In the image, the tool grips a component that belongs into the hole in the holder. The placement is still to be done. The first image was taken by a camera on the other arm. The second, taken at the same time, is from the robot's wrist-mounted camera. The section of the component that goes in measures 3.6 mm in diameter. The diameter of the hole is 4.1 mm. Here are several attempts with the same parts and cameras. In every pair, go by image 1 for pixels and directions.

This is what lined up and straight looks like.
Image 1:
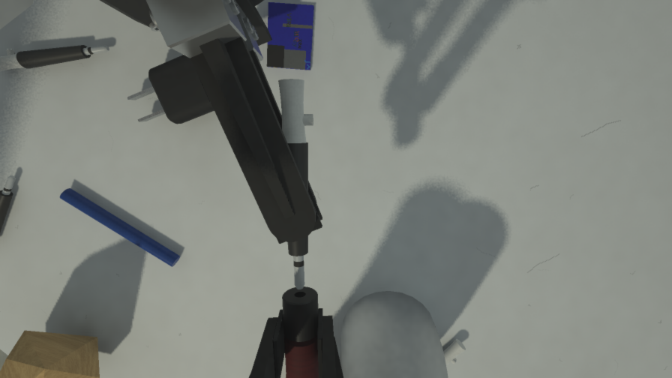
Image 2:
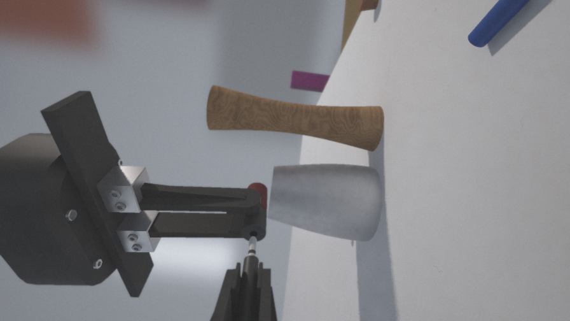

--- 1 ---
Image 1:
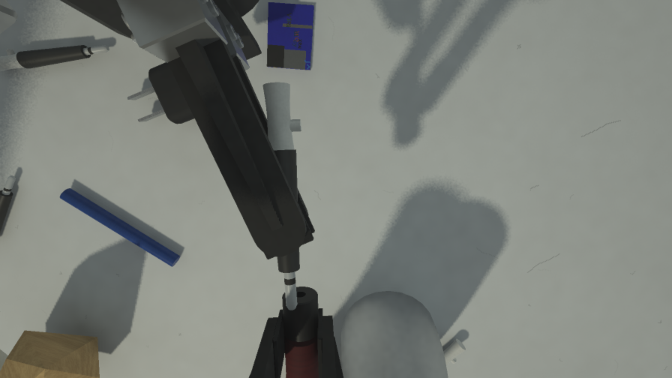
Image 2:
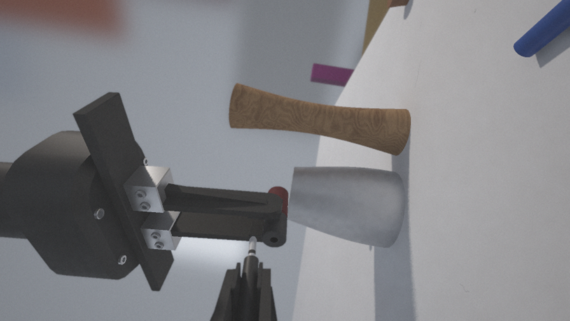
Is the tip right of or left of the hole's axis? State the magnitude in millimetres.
2.9 mm left
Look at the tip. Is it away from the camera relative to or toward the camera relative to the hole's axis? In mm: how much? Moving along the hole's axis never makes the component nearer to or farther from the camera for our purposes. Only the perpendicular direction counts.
9.9 mm toward

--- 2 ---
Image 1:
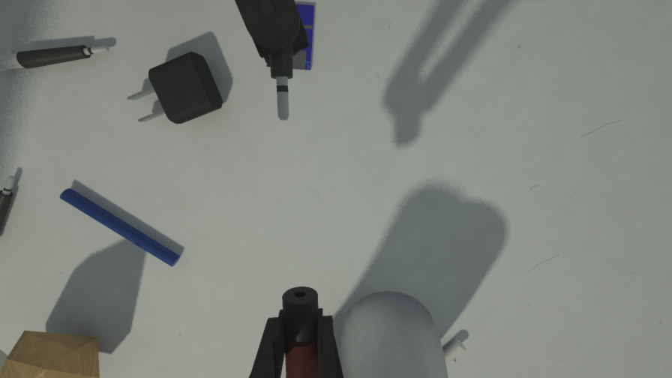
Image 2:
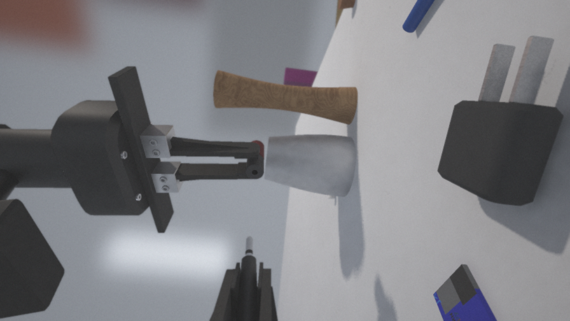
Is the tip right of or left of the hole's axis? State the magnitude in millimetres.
2.9 mm left

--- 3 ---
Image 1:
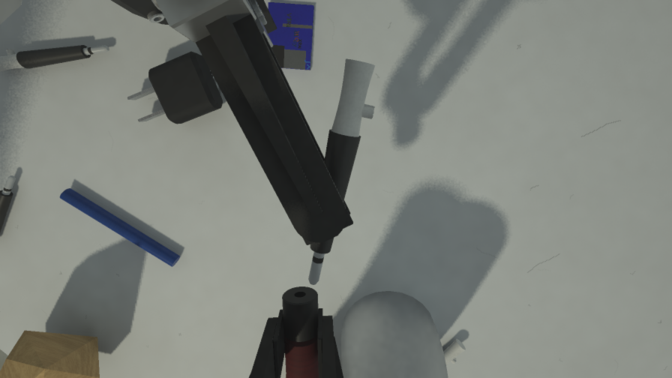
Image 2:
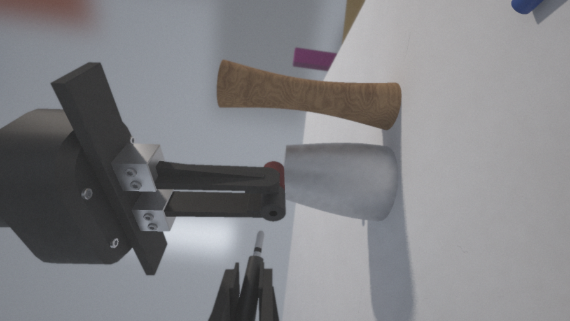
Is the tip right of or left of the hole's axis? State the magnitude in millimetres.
4.5 mm right
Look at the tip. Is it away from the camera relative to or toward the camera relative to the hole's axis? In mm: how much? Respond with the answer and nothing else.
6.0 mm toward

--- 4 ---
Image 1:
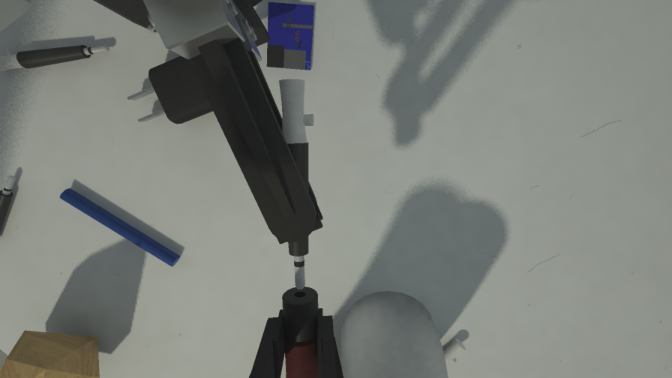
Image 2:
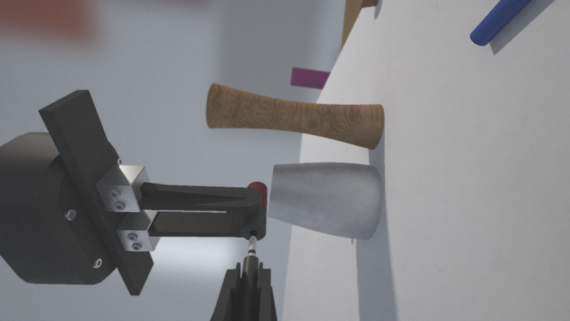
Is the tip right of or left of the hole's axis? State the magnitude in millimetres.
0.2 mm right
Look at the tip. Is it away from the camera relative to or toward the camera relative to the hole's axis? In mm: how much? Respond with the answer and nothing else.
0.0 mm
